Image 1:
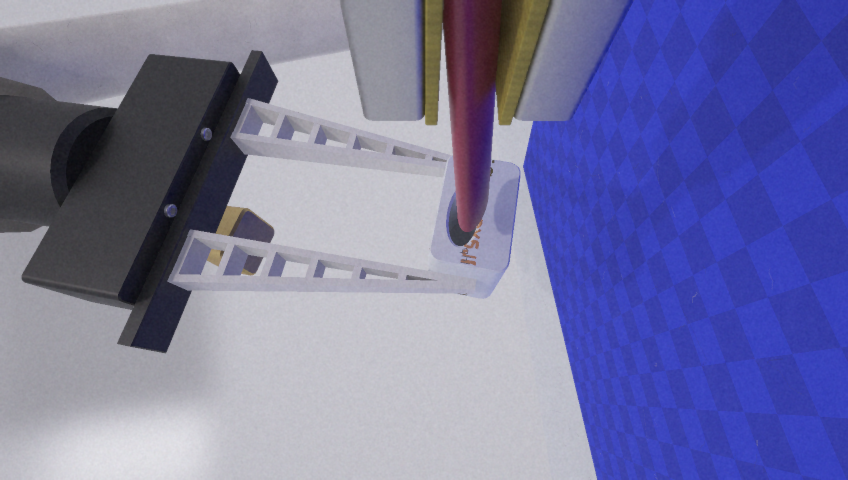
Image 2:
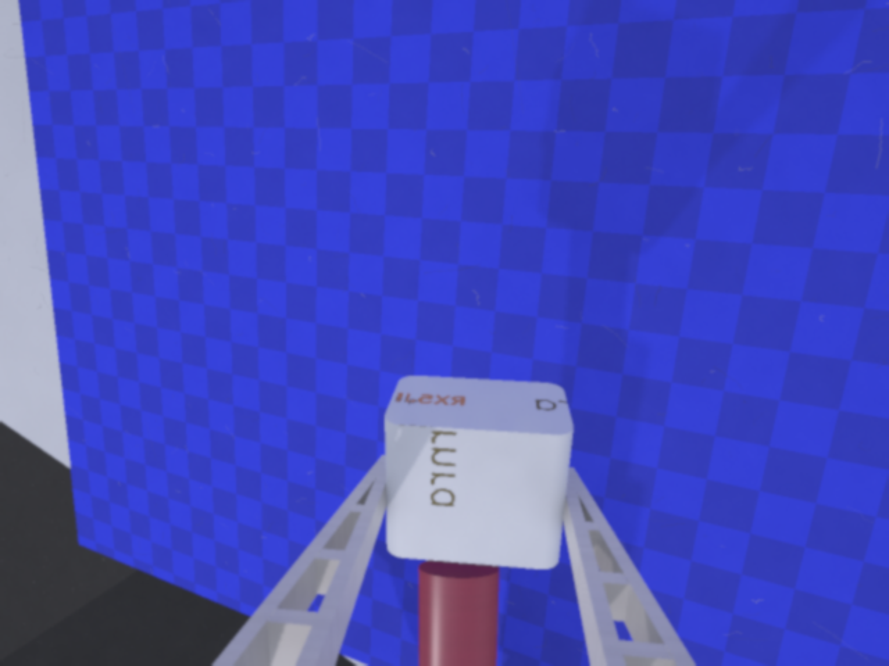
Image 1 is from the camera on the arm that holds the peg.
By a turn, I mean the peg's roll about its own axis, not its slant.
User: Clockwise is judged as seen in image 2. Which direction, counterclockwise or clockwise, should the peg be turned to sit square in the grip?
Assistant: clockwise
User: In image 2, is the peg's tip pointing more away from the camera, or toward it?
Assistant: toward
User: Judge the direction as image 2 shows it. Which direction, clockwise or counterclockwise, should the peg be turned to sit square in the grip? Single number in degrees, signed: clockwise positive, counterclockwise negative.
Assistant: 15
